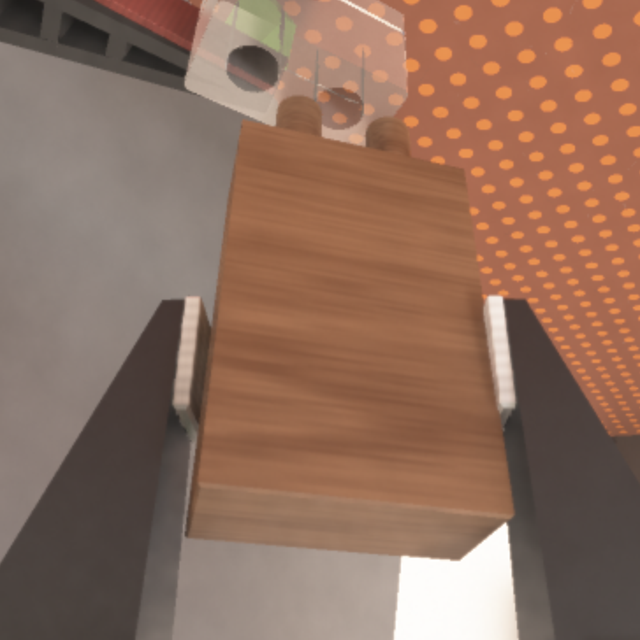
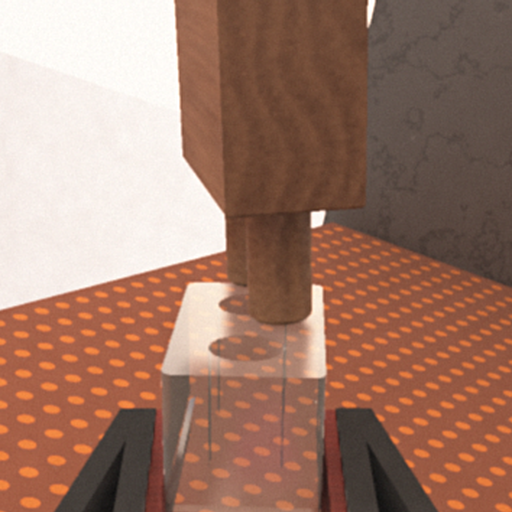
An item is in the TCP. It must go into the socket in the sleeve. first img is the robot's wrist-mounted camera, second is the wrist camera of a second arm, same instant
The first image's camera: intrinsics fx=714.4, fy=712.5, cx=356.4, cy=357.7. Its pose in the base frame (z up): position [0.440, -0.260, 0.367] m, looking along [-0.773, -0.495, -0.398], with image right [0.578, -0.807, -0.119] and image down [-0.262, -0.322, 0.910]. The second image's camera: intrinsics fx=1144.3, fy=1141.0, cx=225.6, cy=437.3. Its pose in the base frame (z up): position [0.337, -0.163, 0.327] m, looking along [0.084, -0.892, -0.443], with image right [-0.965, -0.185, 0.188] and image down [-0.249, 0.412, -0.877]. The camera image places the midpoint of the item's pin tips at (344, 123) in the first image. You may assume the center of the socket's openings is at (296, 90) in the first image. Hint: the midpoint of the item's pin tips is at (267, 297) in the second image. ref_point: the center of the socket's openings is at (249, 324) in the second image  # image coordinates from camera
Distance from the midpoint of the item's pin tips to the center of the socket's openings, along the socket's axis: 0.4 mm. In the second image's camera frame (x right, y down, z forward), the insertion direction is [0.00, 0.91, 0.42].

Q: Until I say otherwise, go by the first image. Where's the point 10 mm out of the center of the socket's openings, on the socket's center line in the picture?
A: (293, 128)

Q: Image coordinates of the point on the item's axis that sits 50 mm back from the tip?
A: (344, 345)

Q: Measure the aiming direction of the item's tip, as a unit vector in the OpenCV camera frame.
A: [-0.01, -0.82, 0.57]

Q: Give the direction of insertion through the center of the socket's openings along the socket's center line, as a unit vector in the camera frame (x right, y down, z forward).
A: [0.01, -0.84, 0.54]

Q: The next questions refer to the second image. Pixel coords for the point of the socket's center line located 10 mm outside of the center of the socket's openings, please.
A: (250, 247)

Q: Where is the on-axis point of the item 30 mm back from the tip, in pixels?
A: (261, 64)

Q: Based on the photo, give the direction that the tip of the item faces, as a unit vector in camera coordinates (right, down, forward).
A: [0.04, 0.91, 0.42]

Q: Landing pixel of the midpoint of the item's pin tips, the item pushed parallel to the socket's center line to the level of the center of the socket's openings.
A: (267, 299)

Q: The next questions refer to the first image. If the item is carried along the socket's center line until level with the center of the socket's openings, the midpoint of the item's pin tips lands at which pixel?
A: (344, 121)

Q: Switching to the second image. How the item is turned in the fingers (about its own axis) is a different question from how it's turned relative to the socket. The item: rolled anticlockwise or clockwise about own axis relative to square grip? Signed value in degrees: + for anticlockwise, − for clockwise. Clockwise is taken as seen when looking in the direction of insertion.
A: -15.3

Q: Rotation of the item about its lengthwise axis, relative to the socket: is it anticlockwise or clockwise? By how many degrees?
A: Anticlockwise, 13.1 degrees

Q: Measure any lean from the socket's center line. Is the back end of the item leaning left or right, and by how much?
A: Left, 2.3°

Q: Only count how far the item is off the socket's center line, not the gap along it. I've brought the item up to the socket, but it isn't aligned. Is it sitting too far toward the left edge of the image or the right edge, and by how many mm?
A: The right edge, 2 mm

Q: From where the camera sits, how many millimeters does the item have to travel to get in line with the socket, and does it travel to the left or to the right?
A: 2 mm, to the left

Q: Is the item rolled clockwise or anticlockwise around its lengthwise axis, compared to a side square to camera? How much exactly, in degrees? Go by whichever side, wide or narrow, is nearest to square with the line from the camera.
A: Anticlockwise, 11.0 degrees

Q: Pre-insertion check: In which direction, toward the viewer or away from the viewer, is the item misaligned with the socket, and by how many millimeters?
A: Away from the viewer, 10 mm

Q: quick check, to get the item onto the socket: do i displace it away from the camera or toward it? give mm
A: toward the camera, 10 mm

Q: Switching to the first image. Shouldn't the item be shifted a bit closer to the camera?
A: Yes

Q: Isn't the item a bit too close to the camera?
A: No
